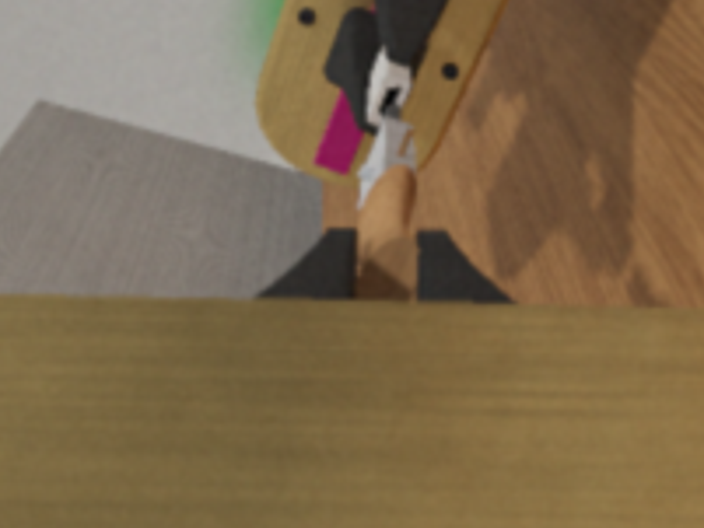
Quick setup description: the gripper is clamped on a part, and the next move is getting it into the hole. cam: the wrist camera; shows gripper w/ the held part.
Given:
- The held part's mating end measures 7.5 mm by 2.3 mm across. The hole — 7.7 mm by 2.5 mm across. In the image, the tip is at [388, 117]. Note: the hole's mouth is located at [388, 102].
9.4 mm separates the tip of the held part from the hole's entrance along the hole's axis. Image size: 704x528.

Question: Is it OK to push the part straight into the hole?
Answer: Yes. It's lined up and straight, so push it straight in.

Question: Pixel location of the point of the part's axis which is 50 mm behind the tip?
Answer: [385, 230]

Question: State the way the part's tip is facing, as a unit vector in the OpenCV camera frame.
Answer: [-0.01, -0.41, 0.91]

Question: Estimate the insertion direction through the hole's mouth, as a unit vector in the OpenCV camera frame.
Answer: [-0.01, -0.41, 0.91]

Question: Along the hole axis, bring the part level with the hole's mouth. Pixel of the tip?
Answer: [389, 102]

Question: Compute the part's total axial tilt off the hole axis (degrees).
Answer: 0°
